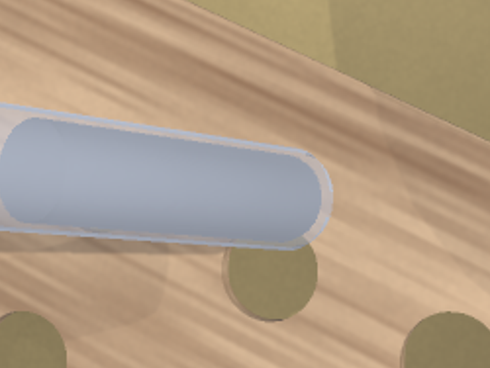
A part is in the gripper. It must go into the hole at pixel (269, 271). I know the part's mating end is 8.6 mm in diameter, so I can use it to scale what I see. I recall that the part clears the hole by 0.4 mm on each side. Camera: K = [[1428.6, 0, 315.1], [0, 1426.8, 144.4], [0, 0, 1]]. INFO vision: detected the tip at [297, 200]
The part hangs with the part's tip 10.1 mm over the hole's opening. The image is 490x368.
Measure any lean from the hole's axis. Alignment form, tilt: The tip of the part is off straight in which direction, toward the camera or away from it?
The tip is off straight by 23° toward the camera.
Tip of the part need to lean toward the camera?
No
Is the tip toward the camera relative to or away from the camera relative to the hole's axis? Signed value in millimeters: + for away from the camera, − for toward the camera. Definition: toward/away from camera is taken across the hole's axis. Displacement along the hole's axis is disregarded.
-7
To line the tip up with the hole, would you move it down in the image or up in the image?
Down
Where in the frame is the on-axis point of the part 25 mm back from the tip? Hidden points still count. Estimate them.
[68, 174]
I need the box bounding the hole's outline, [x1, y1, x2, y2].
[221, 220, 317, 321]
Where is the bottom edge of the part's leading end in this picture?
[300, 245]
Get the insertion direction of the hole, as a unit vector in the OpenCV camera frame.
[0.26, 0.01, 0.97]
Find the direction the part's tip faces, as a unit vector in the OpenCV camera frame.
[0.64, 0.10, 0.77]
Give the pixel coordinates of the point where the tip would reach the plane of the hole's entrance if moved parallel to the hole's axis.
[327, 197]
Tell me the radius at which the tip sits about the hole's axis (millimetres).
9 mm
